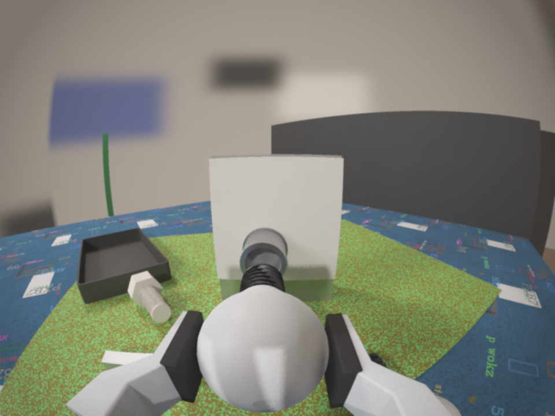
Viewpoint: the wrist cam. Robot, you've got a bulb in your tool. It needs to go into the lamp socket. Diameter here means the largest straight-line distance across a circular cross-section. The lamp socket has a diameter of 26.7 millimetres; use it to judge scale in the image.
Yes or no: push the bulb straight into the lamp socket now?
No. Swing the bulb's rear end 4° to the left, pivoting on its leading end. Move the bulb 1.0 mm to the left and 1.5 mm further from the camera. Then push it straight in.
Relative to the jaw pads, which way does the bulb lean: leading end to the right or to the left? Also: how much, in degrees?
left, 4°
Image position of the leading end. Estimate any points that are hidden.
(262, 280)
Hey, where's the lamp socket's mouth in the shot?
(262, 264)
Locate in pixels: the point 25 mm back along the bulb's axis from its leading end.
(262, 304)
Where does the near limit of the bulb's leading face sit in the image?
(264, 264)
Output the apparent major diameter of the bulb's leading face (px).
38 px
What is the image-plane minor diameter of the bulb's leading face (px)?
32 px
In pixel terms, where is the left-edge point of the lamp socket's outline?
(244, 261)
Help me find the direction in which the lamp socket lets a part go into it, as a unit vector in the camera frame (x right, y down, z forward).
[0.02, -0.22, 0.97]
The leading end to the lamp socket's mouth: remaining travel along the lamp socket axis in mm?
25.3 mm
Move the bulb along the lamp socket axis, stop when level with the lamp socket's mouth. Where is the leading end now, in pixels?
(264, 262)
